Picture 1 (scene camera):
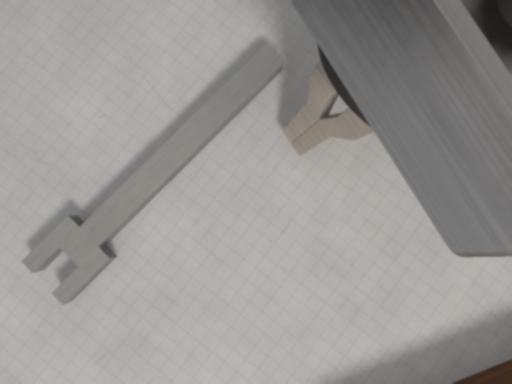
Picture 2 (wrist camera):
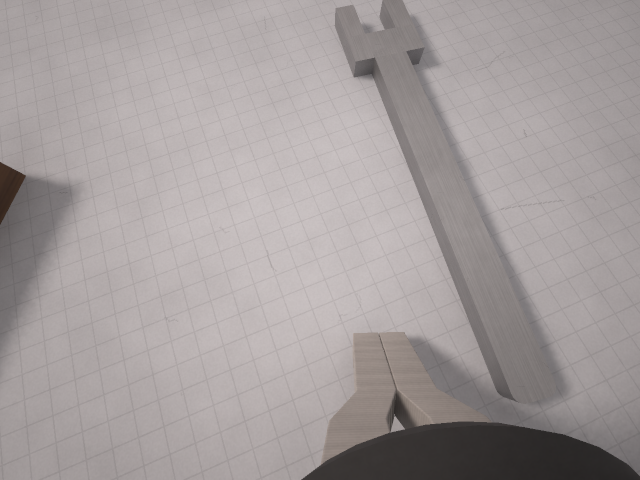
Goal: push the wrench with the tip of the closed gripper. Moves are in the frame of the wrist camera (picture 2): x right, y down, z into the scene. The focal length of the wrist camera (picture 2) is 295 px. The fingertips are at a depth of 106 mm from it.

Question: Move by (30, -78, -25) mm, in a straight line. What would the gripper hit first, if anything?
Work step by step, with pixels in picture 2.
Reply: Path of the gripper's tip: (378, 344) to (504, 92)
Height above the table: 4 mm to 51 mm
Nothing is in the way.
Answer: Nothing
